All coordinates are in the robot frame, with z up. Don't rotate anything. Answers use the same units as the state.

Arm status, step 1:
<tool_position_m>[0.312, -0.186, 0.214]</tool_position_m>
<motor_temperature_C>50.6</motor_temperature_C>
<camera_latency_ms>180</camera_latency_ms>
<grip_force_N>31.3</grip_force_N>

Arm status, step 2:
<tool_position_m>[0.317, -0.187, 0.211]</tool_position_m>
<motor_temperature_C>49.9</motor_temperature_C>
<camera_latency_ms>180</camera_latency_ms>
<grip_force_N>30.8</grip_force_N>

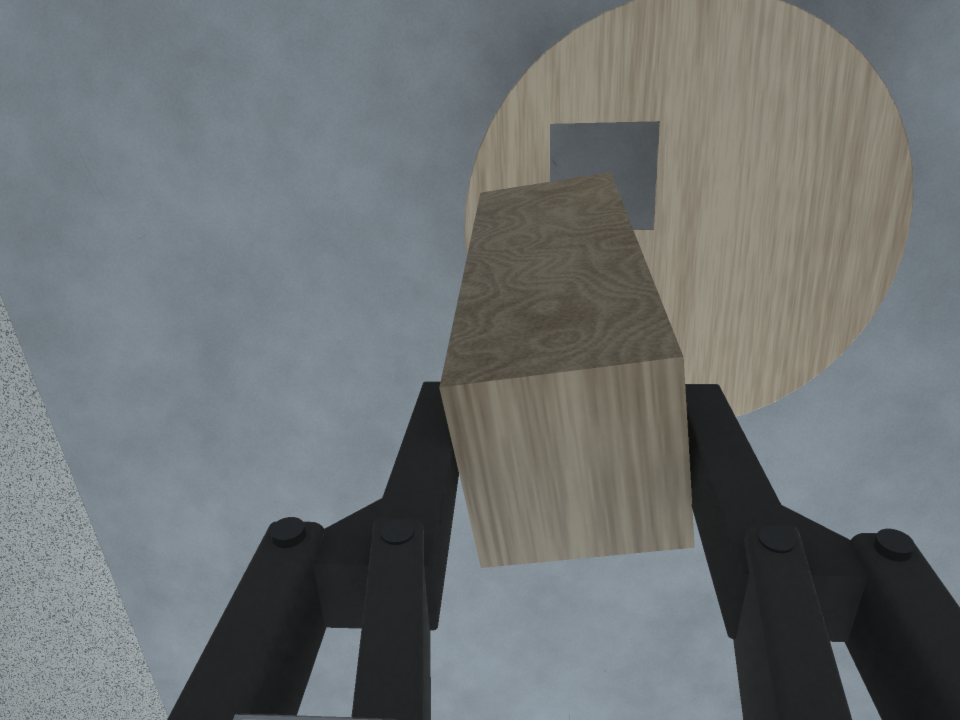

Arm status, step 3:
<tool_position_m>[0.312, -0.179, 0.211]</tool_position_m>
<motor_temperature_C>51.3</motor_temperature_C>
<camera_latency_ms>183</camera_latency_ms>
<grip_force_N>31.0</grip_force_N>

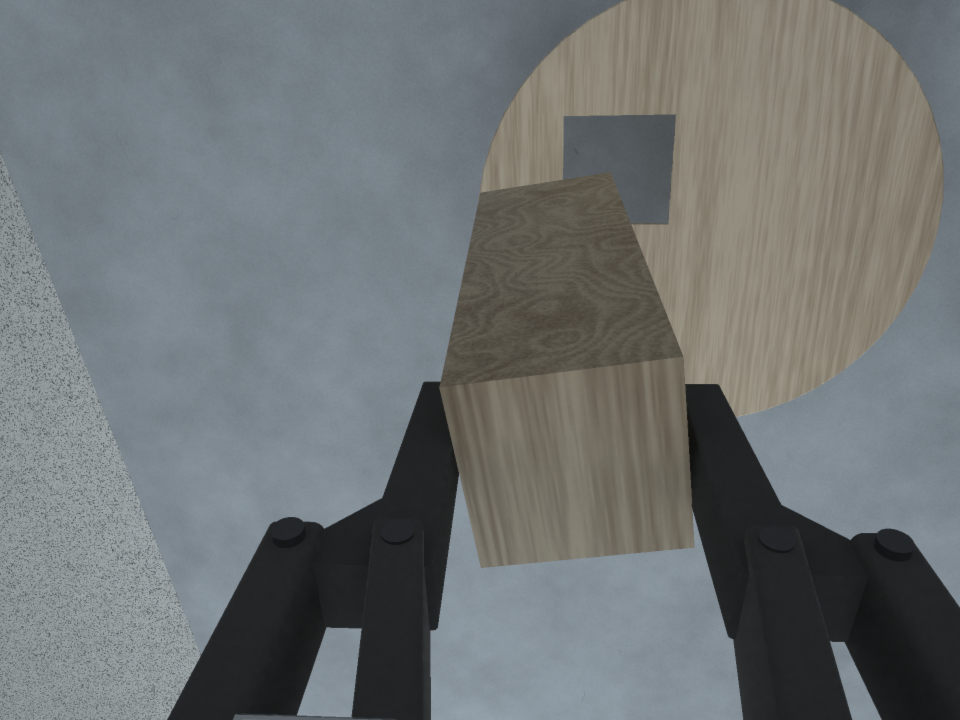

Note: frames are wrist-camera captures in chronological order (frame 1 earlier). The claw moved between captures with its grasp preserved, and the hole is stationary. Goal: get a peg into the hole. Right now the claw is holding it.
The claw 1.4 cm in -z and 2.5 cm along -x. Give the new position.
[0.287, -0.179, 0.197]

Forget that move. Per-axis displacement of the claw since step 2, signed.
[-0.005, 0.008, 0.000]
